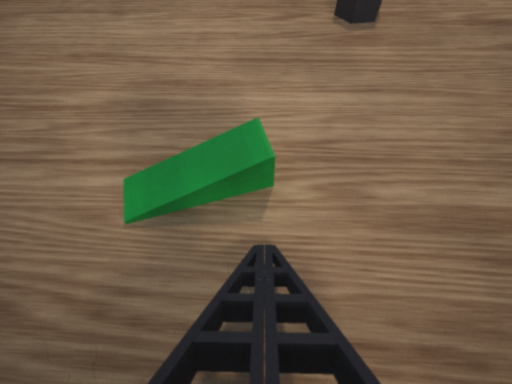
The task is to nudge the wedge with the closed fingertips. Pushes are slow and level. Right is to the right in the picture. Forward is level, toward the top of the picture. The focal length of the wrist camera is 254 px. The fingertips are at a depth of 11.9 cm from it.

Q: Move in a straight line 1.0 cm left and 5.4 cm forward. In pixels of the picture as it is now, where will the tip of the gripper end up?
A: (246, 159)

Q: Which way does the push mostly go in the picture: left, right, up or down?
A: up

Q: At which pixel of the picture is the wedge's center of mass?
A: (214, 170)

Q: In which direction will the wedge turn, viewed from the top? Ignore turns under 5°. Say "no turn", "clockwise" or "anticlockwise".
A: anticlockwise
